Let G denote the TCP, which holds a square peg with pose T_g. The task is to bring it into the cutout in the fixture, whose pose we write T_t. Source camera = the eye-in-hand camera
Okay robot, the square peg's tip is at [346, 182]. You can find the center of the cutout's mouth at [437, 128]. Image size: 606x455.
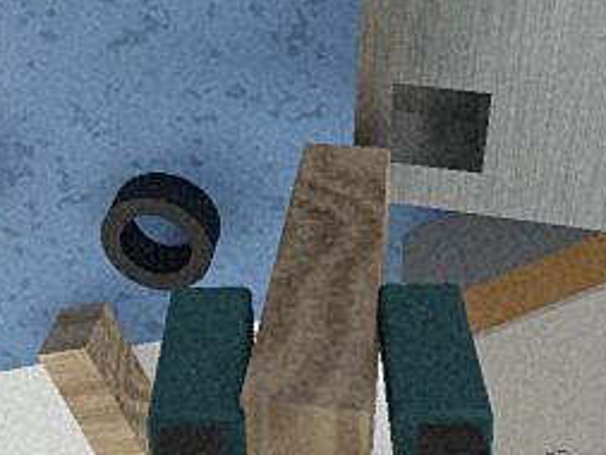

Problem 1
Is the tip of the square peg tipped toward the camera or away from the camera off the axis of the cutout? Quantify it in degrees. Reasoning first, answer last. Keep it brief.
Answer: Tip at [346, 182]
30 mm back along its center line: [325, 320]
If it were straight, that would be at [324, 335]
The difference has a component of 14.2 px toward the camera
At about 5.67 px/mm, that's 14.2 / 5.67 = 2.5 mm
Its rear end leans asin(2.5 / 30) = 5° that way, so its tip points away from the camera
=> away, 5°
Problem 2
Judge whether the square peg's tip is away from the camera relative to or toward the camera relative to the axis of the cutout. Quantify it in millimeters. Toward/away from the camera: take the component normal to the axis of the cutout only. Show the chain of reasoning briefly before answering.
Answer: Tip at [346, 182], cutout at [437, 128]
Gap along the axis ≈ 4.8 mm
Pushed straight in, it lands at [349, 163]
Its miss has a component of 45.0 px away from the camera
Scale that way ≈ 4.92 px/mm
Offset = 45.0 / 4.92 = 9.1 mm
=> away, 9.1 mm
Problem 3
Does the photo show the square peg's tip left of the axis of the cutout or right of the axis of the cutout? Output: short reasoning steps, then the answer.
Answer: Tip at [346, 182], cutout at [437, 128]
Gap along the axis ≈ 4.8 mm
Pushed straight in, it lands at [349, 163]
Its miss has a component of 86.0 px left
Scale that way ≈ 6.03 px/mm
Offset = 86.0 / 6.03 = 14.3 mm
=> left
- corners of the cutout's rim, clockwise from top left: [392, 82], [492, 93], [482, 173], [386, 161]
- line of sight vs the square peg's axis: 36°
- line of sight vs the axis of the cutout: 36°
